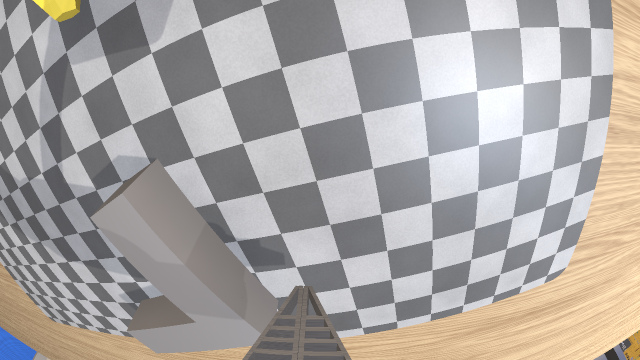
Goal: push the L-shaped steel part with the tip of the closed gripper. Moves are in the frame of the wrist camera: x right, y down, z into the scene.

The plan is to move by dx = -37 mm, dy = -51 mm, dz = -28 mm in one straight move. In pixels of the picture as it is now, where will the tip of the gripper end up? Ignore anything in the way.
[189, 173]

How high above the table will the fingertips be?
19 mm

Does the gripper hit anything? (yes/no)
no

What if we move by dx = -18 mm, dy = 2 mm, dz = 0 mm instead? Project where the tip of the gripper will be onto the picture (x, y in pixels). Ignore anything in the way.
[263, 293]
